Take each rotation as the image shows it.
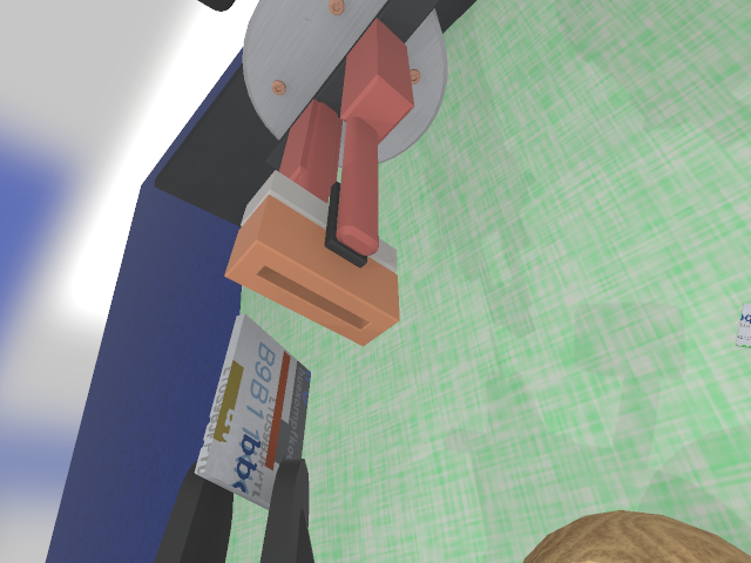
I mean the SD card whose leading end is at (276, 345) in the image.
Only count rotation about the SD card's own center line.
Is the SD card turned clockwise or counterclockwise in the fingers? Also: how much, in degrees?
28 degrees counterclockwise

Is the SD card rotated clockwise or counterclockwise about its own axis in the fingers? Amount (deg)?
28 degrees counterclockwise
